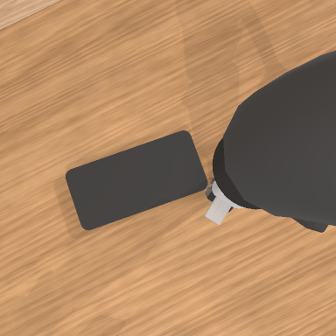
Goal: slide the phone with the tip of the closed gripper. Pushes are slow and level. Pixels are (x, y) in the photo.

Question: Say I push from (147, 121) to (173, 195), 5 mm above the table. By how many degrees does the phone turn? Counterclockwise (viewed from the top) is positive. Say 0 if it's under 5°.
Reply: -45

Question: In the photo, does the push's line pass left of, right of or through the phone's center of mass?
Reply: Right of it

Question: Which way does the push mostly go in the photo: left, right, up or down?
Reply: down
